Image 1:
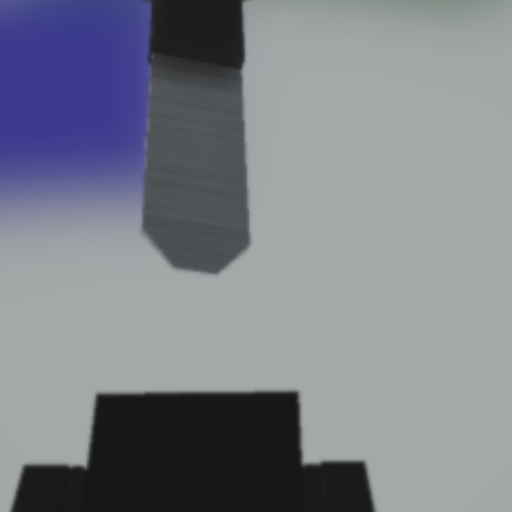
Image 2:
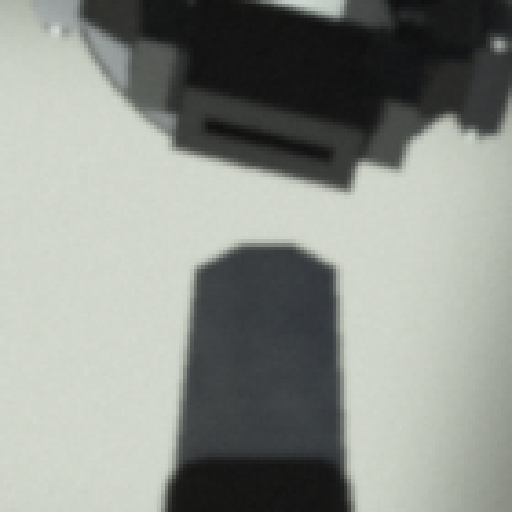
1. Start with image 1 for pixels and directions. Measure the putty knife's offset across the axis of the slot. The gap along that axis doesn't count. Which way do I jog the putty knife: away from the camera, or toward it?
toward

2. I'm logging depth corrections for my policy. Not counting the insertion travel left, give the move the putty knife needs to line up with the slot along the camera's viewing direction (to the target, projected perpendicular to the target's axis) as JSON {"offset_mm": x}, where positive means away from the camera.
{"offset_mm": -2}

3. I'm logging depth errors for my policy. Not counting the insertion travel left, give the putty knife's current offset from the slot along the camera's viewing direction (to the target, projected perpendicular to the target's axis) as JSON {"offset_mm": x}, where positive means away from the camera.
{"offset_mm": 2}

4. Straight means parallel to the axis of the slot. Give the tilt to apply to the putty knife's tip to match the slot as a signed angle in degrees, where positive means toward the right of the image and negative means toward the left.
-2°

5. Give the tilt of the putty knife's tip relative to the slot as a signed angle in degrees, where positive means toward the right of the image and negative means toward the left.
+2°

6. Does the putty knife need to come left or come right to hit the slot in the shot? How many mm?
Right, 1 mm

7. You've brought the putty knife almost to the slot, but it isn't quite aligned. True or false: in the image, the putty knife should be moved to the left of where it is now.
False
